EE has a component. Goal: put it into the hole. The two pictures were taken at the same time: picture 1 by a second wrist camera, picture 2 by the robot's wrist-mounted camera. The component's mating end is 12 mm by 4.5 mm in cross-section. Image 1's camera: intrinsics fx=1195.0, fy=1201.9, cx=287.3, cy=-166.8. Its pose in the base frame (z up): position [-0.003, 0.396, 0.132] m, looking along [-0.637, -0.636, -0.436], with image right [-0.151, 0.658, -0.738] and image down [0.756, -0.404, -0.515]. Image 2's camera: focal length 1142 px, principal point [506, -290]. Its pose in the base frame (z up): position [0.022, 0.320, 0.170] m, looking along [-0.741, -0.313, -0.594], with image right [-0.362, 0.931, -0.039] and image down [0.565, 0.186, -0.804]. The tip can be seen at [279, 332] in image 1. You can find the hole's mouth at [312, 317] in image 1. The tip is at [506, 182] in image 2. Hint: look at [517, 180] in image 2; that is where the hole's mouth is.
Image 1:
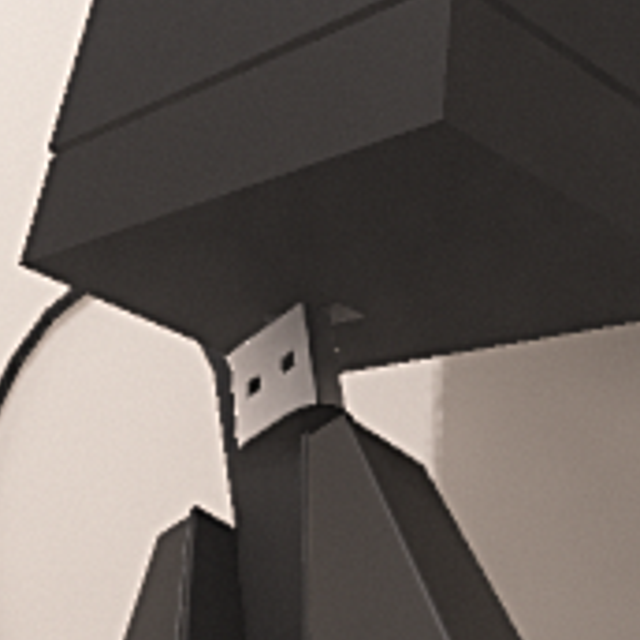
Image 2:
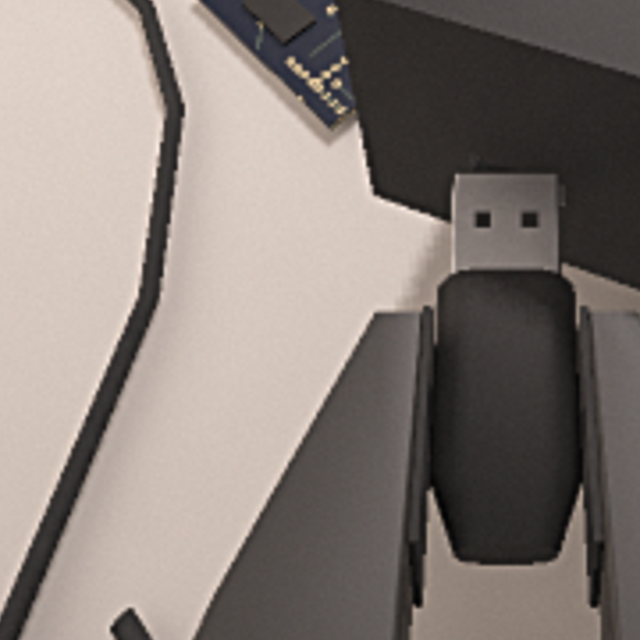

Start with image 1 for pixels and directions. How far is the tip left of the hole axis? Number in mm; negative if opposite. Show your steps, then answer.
Tip at [279, 332], hole at [312, 317]
Gap along the axis ≈ 3.2 mm
Pushed straight in, it lands at [283, 304]
Its miss has a component of 30.3 px left
Scale that way ≈ 8.73 px/mm
Offset = 30.3 / 8.73 = 3.5 mm
=> 3.5
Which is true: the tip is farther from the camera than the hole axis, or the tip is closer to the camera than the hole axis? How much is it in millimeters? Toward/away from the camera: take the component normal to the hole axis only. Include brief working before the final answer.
Image 1: tip at [279, 332], hole at [312, 317]
Image 2: tip at [506, 182], hole at [517, 180]
Let g be the gap along the axis, d the offset away from image 1's camera, and s the offset to the right in image 1
s ≈ -3.5 mm
In image 1 it looks 2.1 mm out along the axis: 0.95 g + 0.31 d = 2.1
In image 2 it looks -1.1 mm across the axis (right is positive): -0.6 d + 0.8 s = -1.1
Solving: g = 3.1 mm, d = -2.8 mm
=> Closer, 2.8 mm
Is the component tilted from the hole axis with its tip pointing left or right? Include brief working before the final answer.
Tip at [279, 332]
10 mm back along its center line: [290, 419]
If it were straight, that would be at [265, 428]
The difference has a component of 23.5 px right
At about 9.43 px/mm, that's 23.5 / 9.43 = 2.5 mm
Its rear end leans asin(2.5 / 10) = 14° that way, so its tip points left
=> Left
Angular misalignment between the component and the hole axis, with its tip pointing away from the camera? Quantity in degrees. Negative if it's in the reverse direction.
16
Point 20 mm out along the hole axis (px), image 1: [286, 511]
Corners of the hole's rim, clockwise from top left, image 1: [261, 318], [333, 301], [365, 316], [292, 332]
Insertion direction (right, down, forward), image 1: [0.15, -0.76, 0.64]
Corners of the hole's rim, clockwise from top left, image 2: [469, 152], [565, 184], [566, 207], [471, 175]
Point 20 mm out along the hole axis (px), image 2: [452, 340]
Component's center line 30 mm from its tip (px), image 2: [506, 474]
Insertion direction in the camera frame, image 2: [0.36, -0.57, 0.74]
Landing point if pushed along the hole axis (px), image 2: [515, 159]
